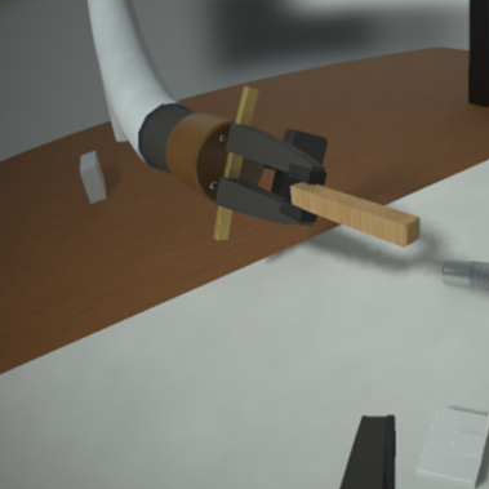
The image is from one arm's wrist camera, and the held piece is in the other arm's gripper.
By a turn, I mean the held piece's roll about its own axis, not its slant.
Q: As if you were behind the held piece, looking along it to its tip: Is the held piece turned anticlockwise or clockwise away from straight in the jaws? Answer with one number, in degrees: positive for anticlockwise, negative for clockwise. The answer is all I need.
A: -21
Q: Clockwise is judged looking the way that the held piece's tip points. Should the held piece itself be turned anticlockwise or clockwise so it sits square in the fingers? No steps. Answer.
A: Anticlockwise
